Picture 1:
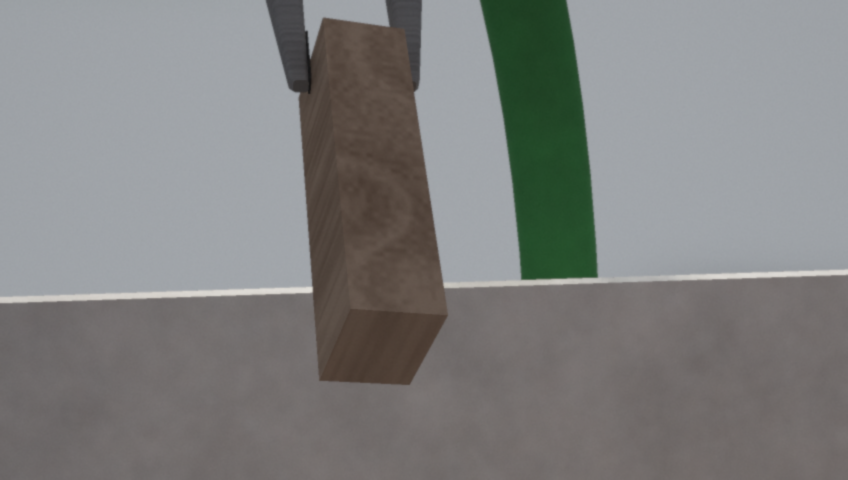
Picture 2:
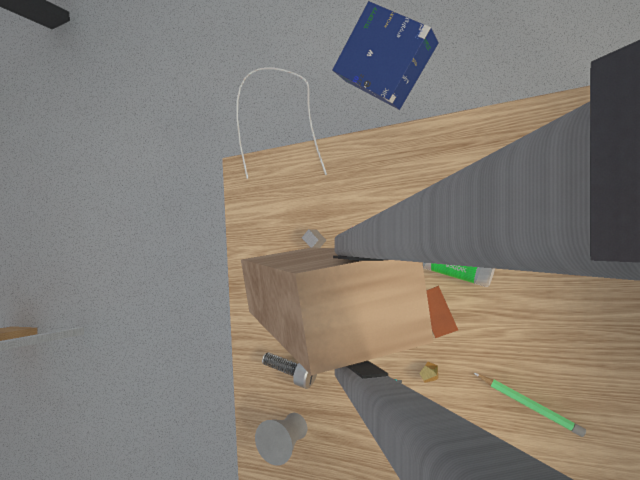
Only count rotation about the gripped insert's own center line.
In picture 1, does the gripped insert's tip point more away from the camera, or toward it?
toward

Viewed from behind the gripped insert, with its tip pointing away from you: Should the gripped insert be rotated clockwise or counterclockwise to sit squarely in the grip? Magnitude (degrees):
9 degrees clockwise
